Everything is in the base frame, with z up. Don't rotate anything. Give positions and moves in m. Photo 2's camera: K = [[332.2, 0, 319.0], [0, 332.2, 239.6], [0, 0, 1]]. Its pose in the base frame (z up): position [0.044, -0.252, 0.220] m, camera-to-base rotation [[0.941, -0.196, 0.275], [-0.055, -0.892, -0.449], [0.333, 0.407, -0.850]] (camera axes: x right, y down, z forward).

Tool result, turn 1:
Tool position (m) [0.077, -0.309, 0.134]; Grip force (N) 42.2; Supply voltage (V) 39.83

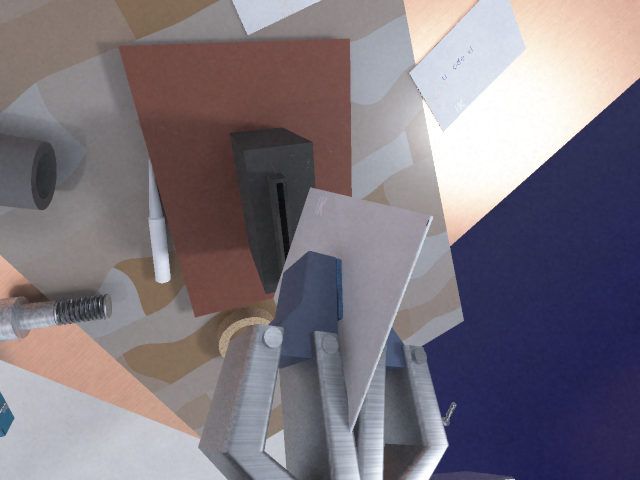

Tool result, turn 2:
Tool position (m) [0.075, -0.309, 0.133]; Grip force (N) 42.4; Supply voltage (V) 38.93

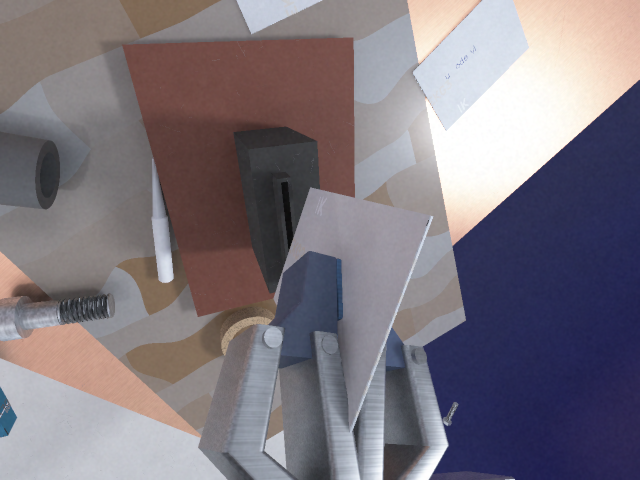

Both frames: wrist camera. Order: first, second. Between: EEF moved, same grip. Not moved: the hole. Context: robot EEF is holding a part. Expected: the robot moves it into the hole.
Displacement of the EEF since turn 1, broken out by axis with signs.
[-0.002, 0.000, -0.001]
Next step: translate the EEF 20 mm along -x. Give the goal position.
[0.055, -0.309, 0.133]
